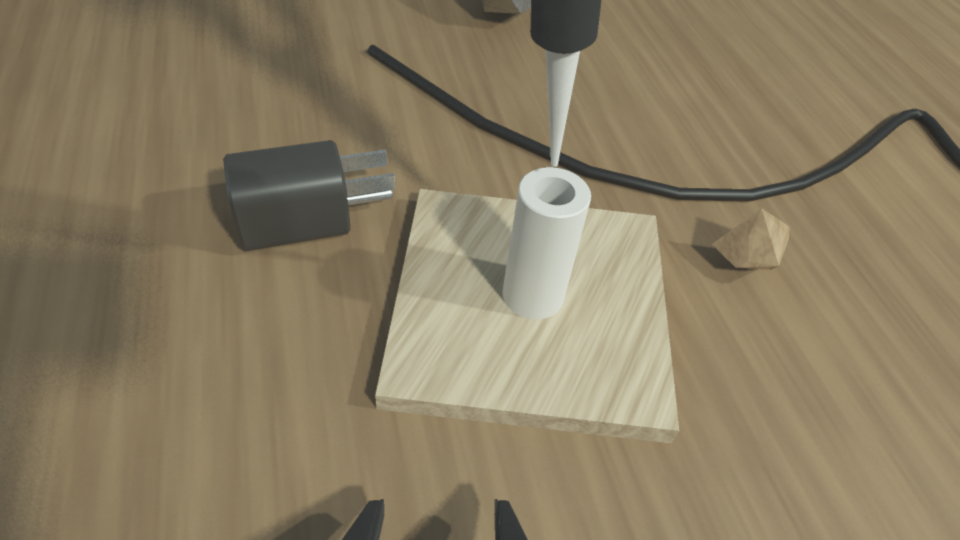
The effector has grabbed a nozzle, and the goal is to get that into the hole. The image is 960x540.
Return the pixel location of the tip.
(554, 164)

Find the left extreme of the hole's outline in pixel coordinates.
(534, 186)

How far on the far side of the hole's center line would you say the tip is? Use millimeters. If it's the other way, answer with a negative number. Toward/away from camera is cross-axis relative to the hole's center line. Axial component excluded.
2.4

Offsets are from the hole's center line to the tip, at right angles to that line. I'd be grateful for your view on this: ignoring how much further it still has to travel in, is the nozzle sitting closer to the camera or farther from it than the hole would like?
farther

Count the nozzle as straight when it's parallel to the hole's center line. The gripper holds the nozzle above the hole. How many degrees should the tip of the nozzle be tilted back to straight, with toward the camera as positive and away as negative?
+4°

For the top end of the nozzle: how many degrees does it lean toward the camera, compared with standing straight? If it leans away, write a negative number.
+4°

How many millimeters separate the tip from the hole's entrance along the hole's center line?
7.2 mm

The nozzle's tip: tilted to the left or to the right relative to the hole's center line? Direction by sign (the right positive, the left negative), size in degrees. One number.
5

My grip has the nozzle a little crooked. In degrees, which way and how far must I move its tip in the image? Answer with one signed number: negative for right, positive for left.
5°

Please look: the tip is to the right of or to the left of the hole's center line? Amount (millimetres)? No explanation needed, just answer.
1.6 mm left

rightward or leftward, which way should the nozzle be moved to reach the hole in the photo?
rightward

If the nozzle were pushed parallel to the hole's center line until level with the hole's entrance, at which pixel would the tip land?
(550, 184)

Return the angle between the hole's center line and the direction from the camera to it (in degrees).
48

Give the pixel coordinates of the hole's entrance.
(554, 190)

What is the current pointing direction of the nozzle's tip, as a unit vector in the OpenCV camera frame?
[0.03, 0.62, 0.79]

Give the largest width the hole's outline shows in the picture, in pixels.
42

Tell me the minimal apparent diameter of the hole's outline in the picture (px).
28

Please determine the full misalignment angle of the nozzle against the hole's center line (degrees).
6
